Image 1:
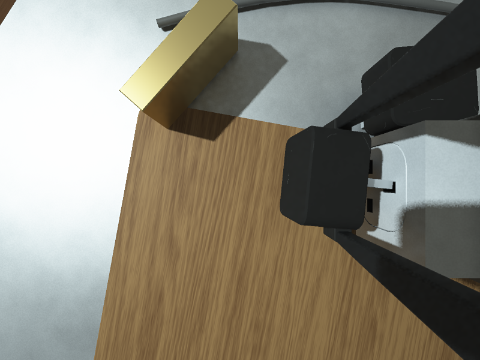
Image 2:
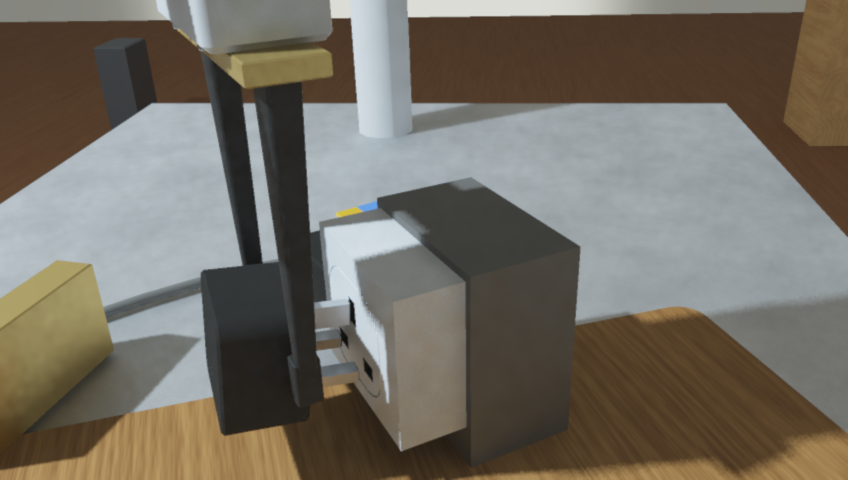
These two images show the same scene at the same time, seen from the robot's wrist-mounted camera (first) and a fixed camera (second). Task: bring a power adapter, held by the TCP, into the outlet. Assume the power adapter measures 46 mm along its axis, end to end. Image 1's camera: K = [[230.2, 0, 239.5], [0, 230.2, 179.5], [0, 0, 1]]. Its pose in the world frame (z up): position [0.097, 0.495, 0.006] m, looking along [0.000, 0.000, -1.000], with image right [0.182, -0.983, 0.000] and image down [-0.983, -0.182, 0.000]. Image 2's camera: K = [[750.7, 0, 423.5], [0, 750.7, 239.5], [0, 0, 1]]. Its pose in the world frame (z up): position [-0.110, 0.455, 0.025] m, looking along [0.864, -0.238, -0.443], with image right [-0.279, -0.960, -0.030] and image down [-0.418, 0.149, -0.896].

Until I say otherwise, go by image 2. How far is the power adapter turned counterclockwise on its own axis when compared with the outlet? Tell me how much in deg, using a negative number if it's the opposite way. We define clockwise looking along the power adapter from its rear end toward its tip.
0

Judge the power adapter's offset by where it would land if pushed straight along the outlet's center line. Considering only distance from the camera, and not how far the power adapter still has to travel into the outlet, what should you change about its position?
Move it closer to the camera

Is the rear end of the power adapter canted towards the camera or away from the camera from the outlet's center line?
away

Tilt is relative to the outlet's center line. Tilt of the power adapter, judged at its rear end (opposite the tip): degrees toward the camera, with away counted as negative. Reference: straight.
-2°

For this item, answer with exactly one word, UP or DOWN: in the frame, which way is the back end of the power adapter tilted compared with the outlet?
UP
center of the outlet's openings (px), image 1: x=379, y=186
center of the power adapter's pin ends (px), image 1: x=377, y=184
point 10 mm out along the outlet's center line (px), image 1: x=361, y=186
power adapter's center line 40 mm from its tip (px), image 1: x=304, y=176
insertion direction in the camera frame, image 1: [1.00, 0.00, 0.00]
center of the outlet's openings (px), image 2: x=353, y=330
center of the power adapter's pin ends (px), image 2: x=348, y=330
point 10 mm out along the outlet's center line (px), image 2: x=326, y=338
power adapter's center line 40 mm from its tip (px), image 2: x=230, y=347
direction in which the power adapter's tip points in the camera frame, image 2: [0.93, -0.10, 0.35]
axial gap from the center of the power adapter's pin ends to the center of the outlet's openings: 0.0014 m
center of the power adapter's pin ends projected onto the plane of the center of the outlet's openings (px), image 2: x=352, y=329
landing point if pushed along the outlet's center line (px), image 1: x=379, y=184
